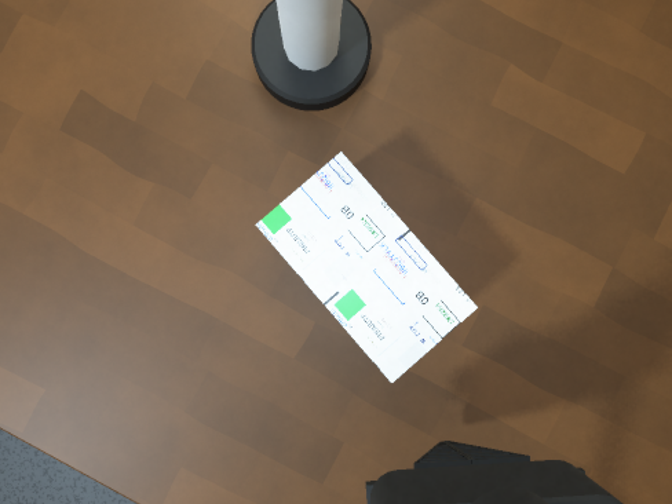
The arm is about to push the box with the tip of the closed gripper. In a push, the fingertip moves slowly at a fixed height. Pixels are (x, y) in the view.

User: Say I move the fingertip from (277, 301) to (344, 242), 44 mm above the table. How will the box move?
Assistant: It slides, and turns clockwise by about 35° (seen from above).
